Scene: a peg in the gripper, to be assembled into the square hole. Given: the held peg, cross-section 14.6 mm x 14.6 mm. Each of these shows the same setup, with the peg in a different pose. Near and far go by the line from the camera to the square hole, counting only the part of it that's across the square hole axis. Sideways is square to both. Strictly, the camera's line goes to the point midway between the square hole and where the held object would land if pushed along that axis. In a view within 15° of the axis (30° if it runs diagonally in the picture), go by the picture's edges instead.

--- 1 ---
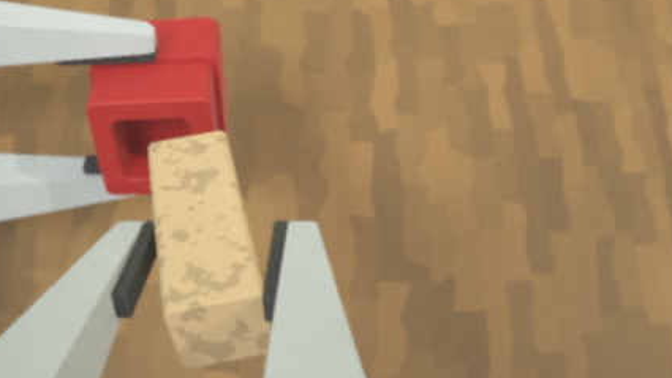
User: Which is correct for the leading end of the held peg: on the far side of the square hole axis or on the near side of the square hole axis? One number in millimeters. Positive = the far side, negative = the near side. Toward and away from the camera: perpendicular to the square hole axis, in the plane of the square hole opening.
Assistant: -6.2
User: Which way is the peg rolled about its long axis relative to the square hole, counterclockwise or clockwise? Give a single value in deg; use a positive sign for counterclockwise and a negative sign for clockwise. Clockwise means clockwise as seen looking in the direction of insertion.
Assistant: 3
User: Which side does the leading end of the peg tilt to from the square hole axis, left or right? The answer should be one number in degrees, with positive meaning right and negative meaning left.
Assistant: -8
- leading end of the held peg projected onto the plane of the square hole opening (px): [194, 131]
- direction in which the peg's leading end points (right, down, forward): [-0.26, -0.47, 0.84]

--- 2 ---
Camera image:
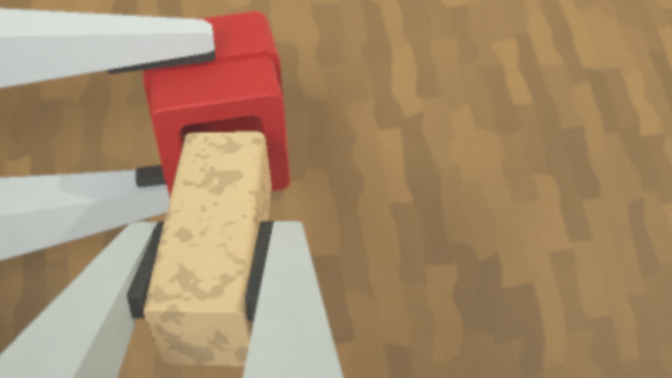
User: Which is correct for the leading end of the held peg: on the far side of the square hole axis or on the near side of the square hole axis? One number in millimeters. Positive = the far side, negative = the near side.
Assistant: -2.2
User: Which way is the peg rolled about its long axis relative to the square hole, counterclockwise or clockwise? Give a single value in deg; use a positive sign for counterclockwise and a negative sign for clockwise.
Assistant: 1
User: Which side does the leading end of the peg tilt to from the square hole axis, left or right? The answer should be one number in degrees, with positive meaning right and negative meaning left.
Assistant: 13
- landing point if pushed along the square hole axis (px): [226, 144]
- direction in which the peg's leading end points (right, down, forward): [-0.01, -0.52, 0.86]

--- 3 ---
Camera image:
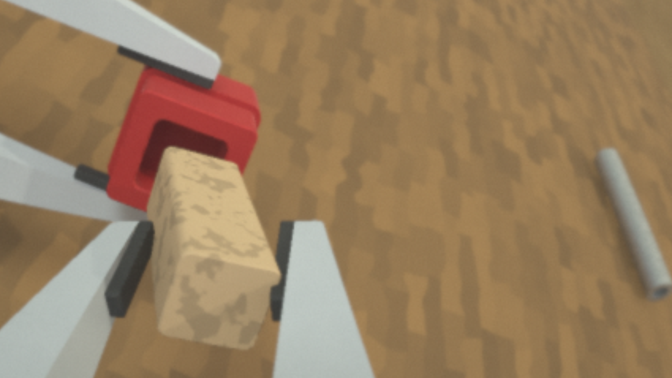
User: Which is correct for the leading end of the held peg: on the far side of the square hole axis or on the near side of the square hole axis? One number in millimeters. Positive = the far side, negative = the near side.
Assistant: 1.3
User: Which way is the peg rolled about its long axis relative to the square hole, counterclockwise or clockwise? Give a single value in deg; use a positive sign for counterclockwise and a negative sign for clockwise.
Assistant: 3
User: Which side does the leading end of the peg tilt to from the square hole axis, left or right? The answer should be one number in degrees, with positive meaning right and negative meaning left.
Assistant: -7
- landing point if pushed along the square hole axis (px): [193, 173]
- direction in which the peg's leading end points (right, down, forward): [-0.28, -0.21, 0.94]

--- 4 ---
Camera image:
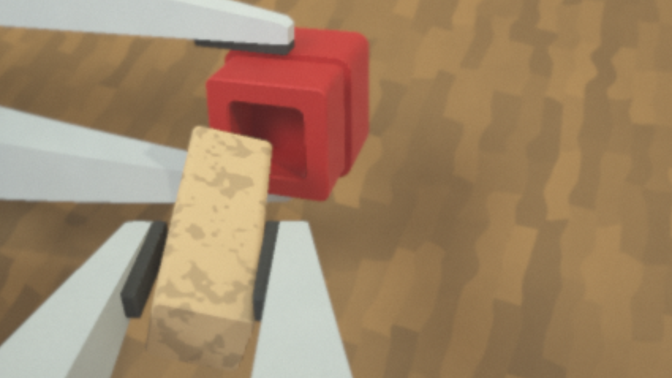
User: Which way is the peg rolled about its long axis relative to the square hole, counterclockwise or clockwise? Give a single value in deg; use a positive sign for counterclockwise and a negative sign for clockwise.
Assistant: -18
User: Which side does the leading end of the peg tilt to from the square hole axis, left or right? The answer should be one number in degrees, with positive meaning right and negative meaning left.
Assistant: -20
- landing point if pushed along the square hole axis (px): [247, 137]
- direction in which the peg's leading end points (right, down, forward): [-0.01, -0.52, 0.86]

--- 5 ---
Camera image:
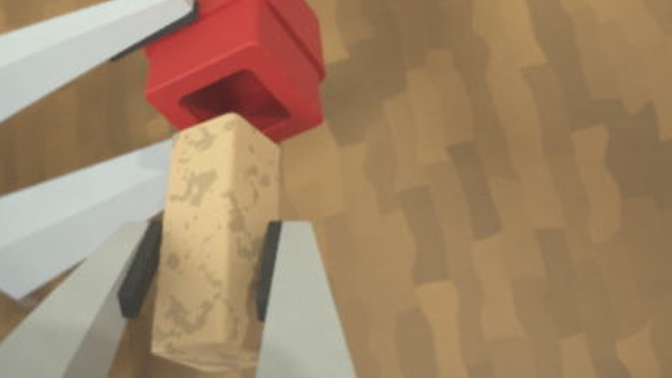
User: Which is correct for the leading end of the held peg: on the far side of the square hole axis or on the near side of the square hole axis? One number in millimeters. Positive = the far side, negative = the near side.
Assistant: 2.0
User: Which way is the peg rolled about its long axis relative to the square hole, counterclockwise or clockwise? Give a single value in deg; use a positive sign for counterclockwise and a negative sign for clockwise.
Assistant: 3
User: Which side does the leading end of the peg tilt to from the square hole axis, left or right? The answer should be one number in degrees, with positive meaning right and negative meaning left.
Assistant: 3
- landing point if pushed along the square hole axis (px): [227, 118]
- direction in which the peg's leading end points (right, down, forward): [-0.03, -0.76, 0.65]

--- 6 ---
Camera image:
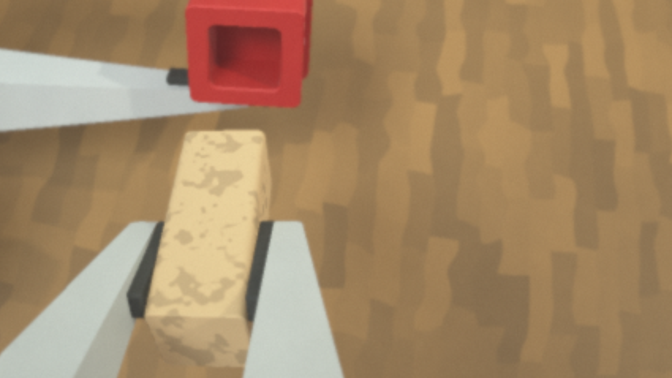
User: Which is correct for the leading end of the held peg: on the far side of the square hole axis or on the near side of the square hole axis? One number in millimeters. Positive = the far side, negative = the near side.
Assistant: 4.4
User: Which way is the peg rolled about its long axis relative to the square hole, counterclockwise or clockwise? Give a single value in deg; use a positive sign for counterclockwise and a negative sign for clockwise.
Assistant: 6
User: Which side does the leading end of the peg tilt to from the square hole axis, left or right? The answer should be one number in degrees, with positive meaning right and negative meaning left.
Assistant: 0
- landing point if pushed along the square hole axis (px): [243, 76]
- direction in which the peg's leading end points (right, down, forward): [-0.01, -0.55, 0.84]

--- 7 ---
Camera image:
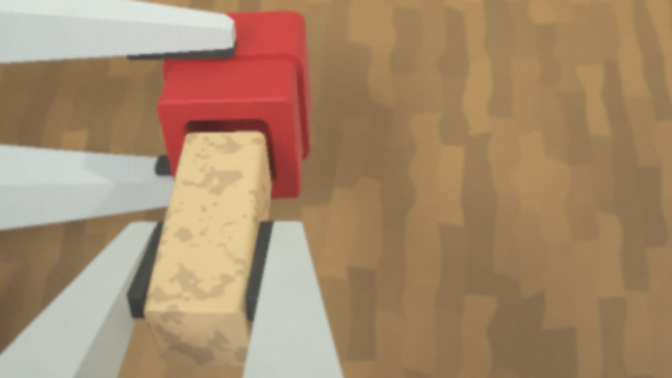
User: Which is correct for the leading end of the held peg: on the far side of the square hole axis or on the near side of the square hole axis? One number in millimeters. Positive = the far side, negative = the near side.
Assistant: 0.0
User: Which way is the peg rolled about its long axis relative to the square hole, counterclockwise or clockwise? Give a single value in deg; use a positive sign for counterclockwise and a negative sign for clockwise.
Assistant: 0
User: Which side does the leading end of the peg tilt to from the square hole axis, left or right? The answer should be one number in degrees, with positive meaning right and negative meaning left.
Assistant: 0
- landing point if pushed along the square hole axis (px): [230, 153]
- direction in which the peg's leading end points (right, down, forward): [-0.01, -0.52, 0.86]
